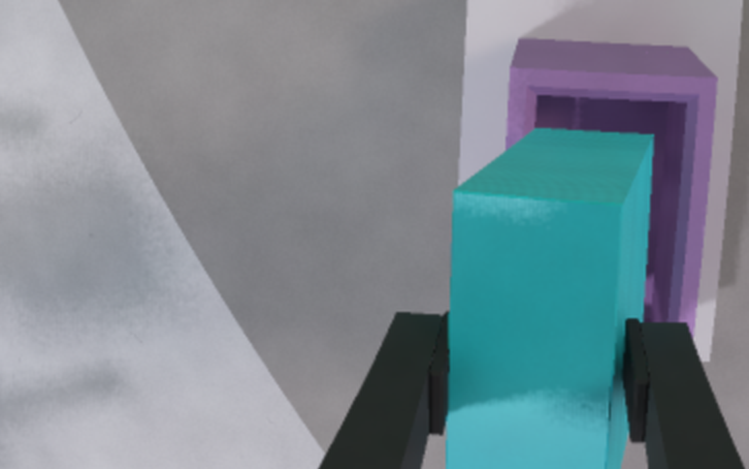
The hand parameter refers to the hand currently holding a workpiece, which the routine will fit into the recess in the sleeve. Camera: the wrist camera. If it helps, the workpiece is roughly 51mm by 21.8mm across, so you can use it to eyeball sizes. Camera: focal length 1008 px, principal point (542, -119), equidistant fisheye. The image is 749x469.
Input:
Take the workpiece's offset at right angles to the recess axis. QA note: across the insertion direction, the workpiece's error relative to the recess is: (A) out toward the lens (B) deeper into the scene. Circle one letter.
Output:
A
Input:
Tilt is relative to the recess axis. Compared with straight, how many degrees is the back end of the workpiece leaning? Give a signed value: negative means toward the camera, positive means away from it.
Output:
-5°
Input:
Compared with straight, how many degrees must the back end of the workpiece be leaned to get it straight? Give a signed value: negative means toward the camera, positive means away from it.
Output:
+5°
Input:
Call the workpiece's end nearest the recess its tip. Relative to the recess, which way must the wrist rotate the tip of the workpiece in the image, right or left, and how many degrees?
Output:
Left, 8 degrees
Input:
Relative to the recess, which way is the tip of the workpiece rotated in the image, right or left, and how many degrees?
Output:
Right, 8 degrees
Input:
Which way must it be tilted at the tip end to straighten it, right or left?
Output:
left
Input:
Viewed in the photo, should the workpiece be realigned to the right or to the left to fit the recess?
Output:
Right
